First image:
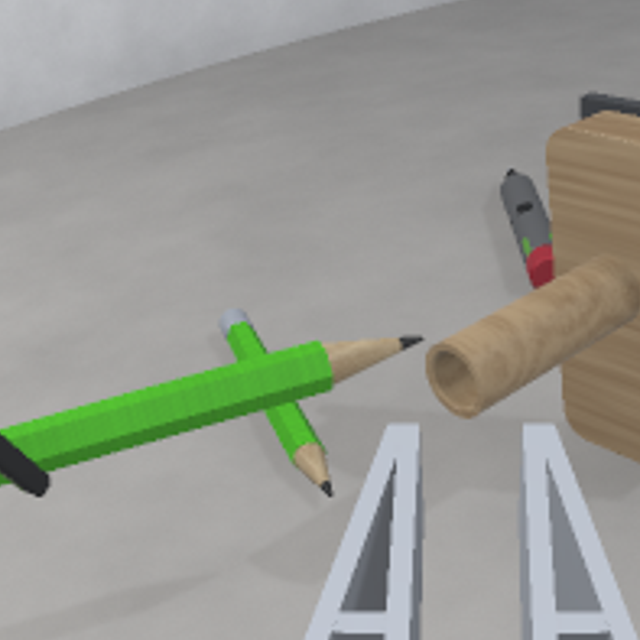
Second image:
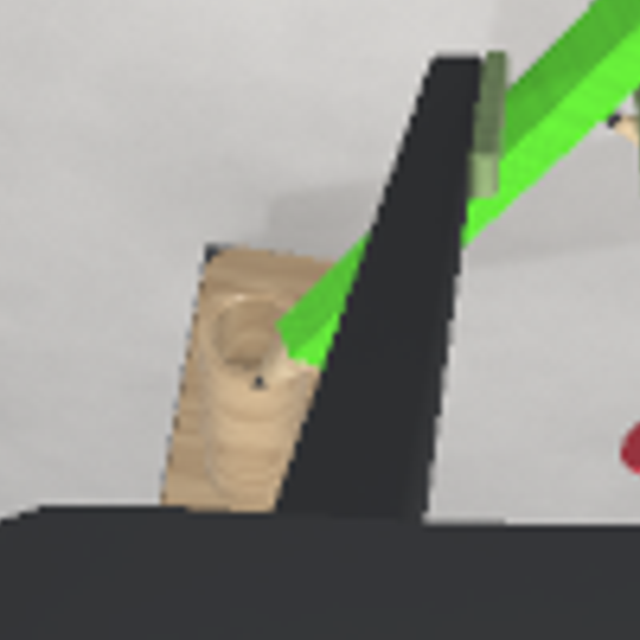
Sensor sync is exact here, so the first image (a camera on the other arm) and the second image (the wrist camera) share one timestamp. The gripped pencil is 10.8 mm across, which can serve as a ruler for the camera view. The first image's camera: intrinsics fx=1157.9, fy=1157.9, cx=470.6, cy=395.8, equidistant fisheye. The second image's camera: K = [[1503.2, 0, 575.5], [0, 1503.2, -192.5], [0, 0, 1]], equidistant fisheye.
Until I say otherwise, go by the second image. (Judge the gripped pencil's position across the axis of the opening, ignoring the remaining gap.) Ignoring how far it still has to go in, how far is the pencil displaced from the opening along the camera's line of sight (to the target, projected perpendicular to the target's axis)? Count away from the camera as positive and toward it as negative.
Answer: -12.7 mm
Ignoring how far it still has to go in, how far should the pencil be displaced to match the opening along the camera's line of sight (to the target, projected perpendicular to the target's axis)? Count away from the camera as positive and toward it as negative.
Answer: +12.7 mm
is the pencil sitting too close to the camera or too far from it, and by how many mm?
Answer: too close to the camera, 12.7 mm
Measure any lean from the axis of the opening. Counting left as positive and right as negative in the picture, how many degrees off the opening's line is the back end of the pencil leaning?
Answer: -21°
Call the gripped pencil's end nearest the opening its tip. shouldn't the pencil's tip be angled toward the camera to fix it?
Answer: yes
